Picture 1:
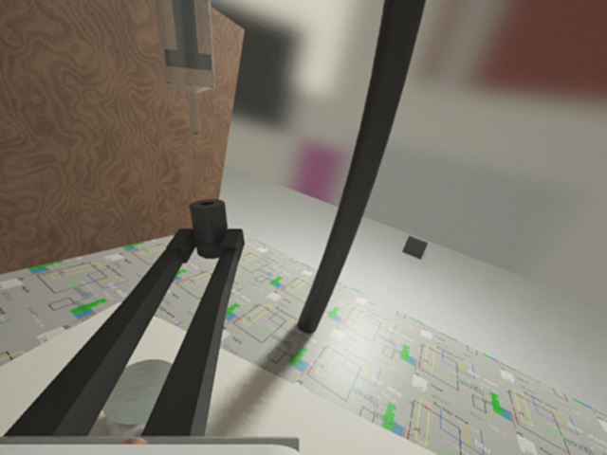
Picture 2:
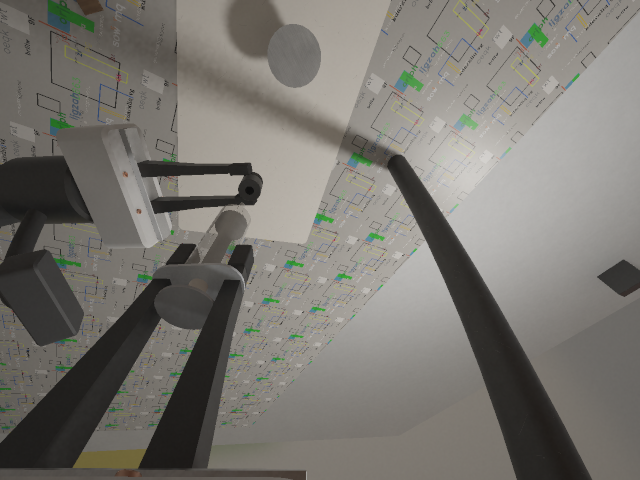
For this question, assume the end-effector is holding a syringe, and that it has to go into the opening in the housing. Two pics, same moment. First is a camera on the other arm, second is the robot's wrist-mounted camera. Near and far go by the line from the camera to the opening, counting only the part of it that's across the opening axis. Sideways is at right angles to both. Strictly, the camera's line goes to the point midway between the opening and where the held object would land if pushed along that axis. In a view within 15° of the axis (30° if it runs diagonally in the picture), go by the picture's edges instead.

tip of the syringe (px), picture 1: (196, 133)
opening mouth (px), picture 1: (207, 203)
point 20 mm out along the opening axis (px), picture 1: (202, 167)
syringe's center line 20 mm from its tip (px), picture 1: (191, 87)
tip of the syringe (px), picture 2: (242, 204)
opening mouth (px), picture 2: (249, 190)
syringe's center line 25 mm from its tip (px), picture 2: (233, 221)
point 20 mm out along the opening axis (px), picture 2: (246, 197)
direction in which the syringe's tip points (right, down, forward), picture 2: [-0.01, -0.53, 0.85]
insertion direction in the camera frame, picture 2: [-0.12, -0.44, 0.89]
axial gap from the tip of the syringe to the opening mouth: 37 mm
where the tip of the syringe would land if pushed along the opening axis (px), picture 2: (247, 190)
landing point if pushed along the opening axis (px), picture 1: (206, 204)
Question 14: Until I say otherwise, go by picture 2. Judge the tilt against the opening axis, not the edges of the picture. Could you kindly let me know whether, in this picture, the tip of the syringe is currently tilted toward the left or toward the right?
The tip is tilted toward the right.
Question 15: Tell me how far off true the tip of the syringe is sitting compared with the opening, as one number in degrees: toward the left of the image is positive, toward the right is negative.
-4°
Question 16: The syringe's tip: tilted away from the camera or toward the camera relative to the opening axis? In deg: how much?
8 degrees toward
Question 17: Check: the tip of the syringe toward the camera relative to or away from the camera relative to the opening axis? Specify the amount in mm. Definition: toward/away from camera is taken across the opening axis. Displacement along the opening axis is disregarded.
1 mm away
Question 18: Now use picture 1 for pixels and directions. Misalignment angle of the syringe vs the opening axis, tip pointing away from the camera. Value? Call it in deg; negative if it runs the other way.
9
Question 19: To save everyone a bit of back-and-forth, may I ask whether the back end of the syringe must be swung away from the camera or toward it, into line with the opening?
Away
